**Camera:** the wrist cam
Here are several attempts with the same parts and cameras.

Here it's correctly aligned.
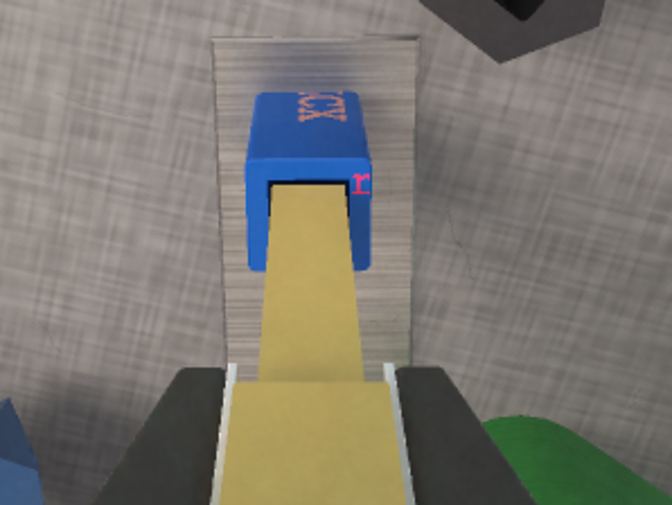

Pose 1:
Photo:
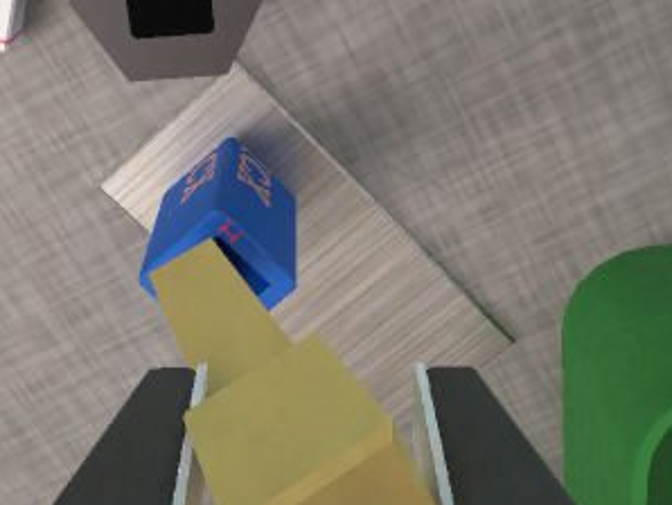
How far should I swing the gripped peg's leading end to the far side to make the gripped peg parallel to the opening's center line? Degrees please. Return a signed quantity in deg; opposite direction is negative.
-16
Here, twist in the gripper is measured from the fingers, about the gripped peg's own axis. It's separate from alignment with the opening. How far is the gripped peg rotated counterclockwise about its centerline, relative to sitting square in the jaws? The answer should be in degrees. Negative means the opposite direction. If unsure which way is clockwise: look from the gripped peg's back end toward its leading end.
26
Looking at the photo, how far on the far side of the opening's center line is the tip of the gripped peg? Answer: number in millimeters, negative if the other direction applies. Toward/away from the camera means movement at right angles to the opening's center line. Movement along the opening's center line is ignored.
-4.1
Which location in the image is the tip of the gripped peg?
[195, 285]
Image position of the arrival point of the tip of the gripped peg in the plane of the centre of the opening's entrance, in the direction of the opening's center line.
[200, 259]
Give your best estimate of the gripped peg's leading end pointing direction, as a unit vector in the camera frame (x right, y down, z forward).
[-0.26, -0.06, 0.96]
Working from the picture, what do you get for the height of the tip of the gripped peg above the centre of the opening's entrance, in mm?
8.5

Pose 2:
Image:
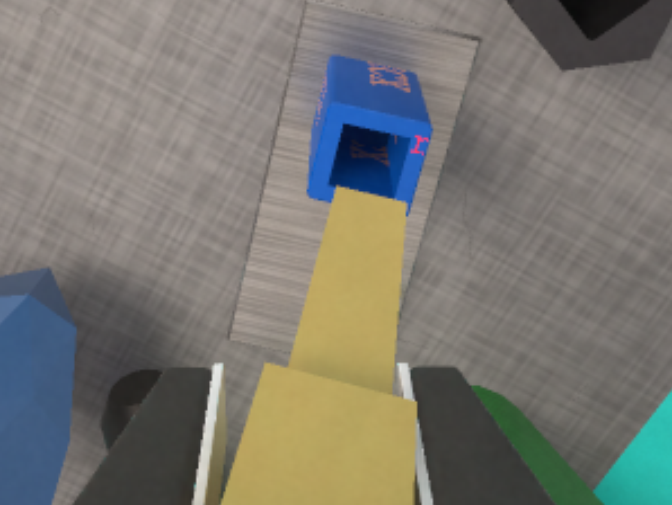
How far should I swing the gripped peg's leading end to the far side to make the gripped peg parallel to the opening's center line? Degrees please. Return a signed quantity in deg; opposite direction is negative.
-2
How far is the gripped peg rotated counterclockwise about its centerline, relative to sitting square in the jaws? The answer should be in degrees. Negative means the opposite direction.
-12
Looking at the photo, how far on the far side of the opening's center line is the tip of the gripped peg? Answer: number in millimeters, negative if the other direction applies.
-0.7
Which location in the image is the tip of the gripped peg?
[364, 226]
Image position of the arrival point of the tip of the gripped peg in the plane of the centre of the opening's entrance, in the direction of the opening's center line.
[359, 159]
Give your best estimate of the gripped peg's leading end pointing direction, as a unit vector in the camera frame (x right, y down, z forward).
[0.16, -0.26, 0.95]
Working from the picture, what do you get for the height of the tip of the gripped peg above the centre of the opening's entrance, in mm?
28.5

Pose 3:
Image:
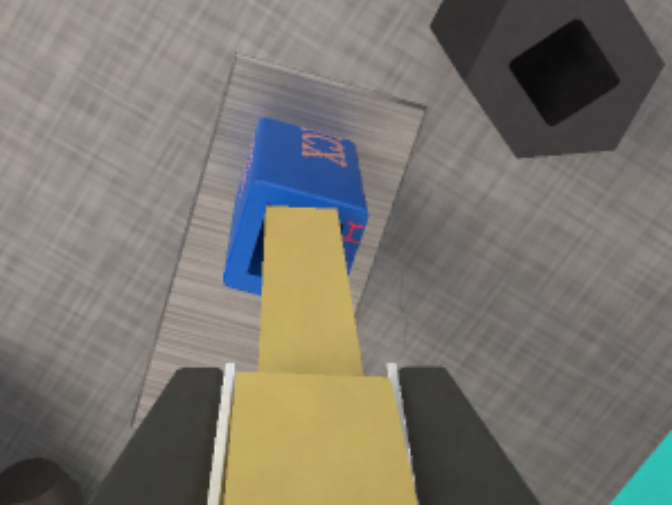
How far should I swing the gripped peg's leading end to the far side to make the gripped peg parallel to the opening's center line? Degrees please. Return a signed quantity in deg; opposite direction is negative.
-3
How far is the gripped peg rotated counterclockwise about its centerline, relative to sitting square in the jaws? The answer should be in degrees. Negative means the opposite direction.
-4
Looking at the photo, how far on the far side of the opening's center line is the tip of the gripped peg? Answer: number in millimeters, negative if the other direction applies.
-3.1
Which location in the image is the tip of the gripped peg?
[299, 240]
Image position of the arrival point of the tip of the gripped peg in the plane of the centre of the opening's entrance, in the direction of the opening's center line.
[299, 232]
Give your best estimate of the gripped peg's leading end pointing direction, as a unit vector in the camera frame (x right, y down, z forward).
[0.00, -0.21, 0.98]
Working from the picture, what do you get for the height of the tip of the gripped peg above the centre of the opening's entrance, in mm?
3.2

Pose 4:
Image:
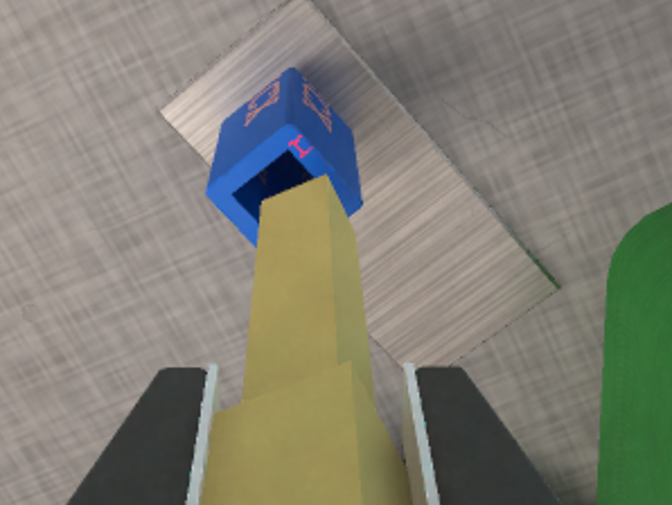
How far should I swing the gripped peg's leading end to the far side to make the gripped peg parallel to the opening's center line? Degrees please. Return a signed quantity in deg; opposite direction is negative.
0
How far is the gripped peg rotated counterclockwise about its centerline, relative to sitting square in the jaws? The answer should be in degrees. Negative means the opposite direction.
24
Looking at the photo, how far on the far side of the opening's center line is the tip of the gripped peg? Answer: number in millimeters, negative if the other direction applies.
-1.9
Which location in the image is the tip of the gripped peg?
[308, 217]
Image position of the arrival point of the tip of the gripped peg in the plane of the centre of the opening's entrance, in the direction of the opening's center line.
[308, 188]
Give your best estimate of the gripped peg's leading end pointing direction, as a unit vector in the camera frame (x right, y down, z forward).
[0.02, -0.29, 0.96]
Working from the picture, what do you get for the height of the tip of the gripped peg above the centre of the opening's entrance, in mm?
11.0

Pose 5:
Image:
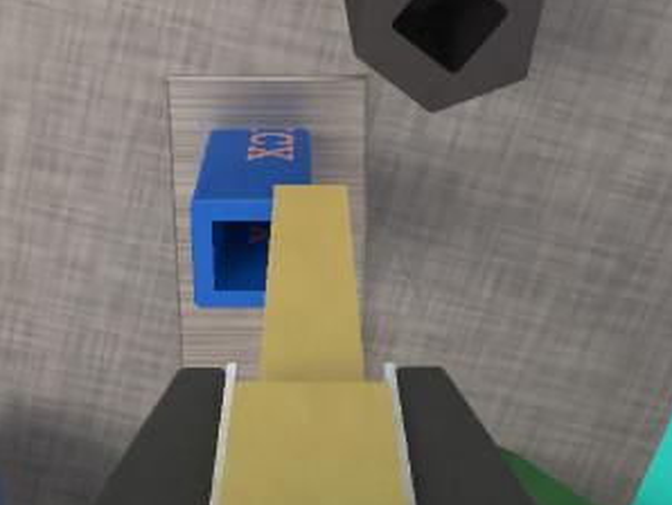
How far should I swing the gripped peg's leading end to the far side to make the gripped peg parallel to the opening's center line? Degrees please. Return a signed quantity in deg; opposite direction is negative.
0
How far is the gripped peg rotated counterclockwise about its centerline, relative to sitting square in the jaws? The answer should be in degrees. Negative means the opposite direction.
0
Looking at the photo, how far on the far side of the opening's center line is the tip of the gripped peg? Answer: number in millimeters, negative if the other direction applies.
-9.4
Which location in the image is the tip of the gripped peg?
[310, 217]
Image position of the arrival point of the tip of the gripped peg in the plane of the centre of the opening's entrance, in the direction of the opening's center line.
[310, 208]
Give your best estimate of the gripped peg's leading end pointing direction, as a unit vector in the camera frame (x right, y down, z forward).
[0.02, -0.29, 0.96]
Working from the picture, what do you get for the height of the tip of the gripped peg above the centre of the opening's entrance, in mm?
3.3

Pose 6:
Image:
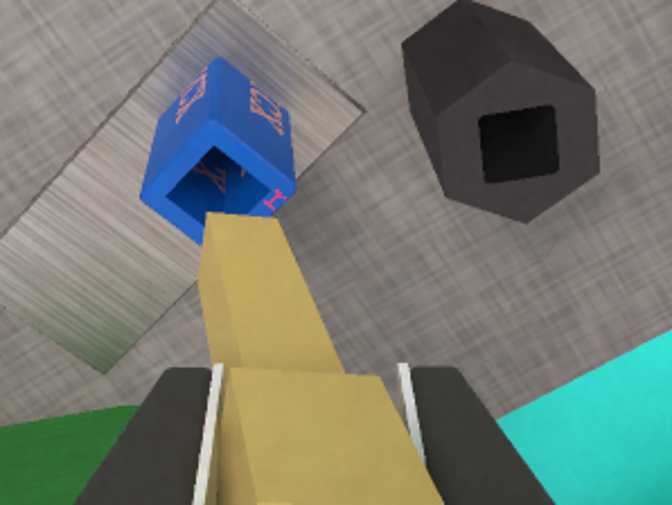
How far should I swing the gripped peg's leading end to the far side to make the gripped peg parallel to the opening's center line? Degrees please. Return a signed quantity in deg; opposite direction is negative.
-9
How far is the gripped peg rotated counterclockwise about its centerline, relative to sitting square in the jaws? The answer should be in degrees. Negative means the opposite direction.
-10
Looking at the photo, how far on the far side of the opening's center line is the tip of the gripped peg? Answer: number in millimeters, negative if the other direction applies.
3.1
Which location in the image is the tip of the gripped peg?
[237, 248]
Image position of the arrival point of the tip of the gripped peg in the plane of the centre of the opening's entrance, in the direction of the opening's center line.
[238, 210]
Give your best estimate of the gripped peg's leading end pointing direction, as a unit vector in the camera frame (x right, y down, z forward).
[-0.16, -0.18, 0.97]
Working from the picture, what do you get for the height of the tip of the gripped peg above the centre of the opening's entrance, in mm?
13.2
